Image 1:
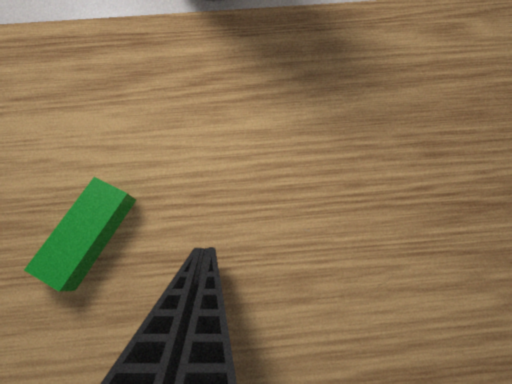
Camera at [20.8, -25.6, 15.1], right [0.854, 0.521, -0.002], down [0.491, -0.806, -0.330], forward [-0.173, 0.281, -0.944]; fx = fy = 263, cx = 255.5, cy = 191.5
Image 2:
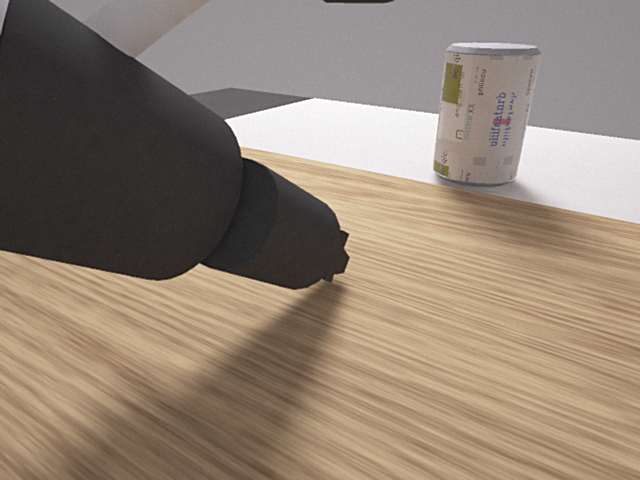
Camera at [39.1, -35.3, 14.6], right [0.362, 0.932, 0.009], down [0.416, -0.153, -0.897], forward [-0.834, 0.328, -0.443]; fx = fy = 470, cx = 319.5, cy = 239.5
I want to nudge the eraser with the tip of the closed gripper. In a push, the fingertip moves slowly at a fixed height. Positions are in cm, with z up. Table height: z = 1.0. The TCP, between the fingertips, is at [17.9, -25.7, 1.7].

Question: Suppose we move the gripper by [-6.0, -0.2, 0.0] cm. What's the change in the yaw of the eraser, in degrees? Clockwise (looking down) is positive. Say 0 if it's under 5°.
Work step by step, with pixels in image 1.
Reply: The push goes from [205, 253] to [111, 197].
In image 1, it goes mostly left.
The center of mass is at [85, 231].
The push's line passes above the center of mass.
Pushing left, above the center of mass, turns it counterclockwise.
Answer: -19
